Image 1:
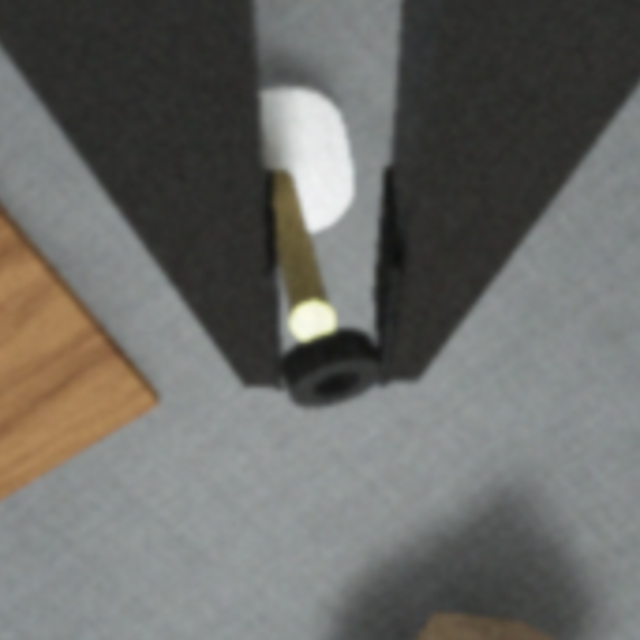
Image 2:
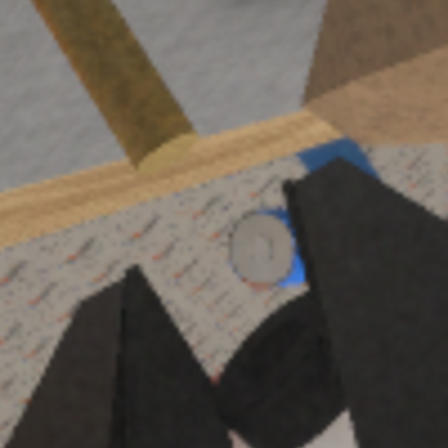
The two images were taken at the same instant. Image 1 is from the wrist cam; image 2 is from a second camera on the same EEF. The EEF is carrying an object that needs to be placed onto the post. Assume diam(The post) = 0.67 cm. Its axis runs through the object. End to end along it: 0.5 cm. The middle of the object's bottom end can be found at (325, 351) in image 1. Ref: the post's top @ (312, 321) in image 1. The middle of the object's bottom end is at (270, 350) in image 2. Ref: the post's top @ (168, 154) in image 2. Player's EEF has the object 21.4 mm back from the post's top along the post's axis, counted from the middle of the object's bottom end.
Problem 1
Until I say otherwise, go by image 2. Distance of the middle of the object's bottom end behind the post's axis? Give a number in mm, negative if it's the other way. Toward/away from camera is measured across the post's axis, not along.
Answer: -7.5

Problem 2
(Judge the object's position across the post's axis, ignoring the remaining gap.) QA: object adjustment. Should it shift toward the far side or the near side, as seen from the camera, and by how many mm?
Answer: Far side, 7.5 mm
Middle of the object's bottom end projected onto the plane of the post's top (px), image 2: (141, 142)

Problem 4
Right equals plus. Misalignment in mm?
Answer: -1.5 mm

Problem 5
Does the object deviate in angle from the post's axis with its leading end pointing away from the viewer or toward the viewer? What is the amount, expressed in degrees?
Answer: Toward, 30°
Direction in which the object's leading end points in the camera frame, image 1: [-0.25, -0.89, 0.38]
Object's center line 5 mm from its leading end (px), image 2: (311, 390)
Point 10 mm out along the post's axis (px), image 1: (320, 354)
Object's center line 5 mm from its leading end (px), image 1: (335, 382)

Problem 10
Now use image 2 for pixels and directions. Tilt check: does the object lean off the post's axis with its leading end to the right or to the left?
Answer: Left

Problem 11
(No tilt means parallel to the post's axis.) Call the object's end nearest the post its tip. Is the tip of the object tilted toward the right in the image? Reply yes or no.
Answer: no
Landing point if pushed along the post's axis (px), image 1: (308, 280)
